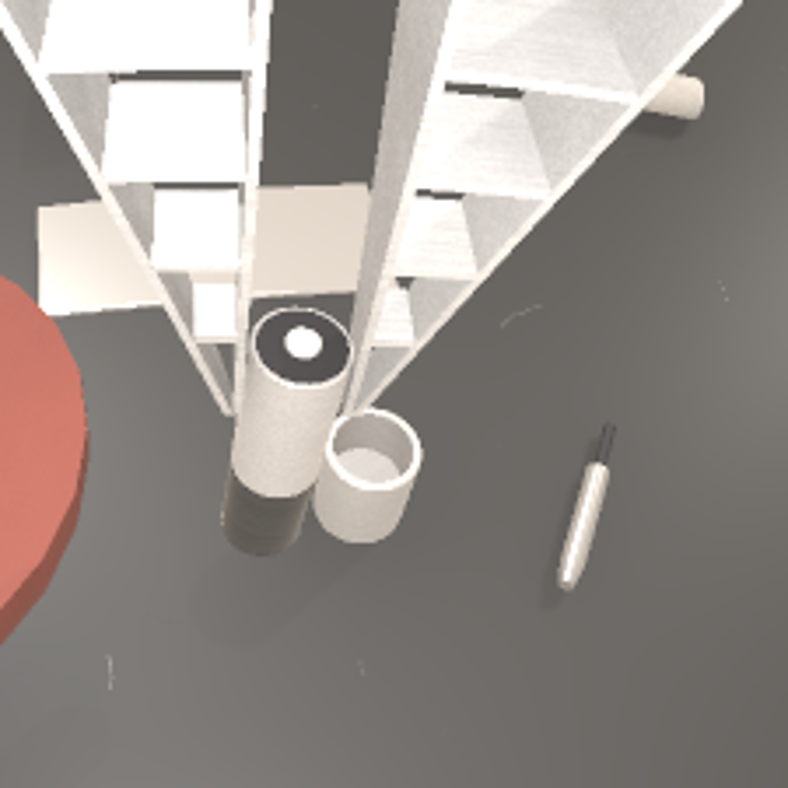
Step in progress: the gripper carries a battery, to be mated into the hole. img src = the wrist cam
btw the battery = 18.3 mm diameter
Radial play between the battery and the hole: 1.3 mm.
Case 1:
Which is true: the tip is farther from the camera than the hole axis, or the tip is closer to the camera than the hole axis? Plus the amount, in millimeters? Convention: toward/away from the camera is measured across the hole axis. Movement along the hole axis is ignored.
32.3 mm closer
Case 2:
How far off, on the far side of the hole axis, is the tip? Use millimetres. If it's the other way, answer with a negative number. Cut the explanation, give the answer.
-32.3
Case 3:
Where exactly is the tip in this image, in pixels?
(260, 521)
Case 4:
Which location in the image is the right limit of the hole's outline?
(413, 456)
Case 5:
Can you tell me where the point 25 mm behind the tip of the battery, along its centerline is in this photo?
(274, 464)
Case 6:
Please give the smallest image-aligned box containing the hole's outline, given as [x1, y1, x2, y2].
[332, 413, 413, 483]
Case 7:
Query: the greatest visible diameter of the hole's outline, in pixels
82
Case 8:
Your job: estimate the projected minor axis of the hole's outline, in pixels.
67
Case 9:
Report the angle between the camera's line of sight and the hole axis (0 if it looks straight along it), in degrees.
34
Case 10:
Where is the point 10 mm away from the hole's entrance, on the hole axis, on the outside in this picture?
(379, 425)
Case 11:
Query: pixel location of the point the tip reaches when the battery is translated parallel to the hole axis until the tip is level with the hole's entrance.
(258, 538)
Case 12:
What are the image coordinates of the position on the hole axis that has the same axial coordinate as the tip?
(378, 428)
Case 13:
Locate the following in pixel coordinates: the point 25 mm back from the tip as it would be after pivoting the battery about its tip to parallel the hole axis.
(266, 464)
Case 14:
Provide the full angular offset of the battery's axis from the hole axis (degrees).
4
